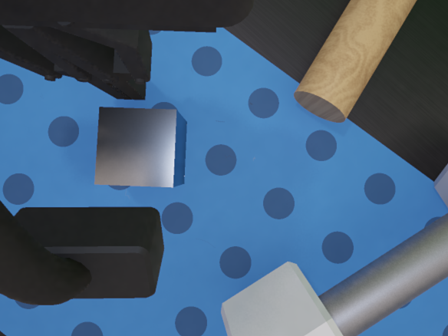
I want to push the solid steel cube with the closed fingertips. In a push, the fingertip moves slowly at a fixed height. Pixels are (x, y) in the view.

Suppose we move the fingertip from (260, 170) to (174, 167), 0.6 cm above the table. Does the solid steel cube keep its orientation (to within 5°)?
No.
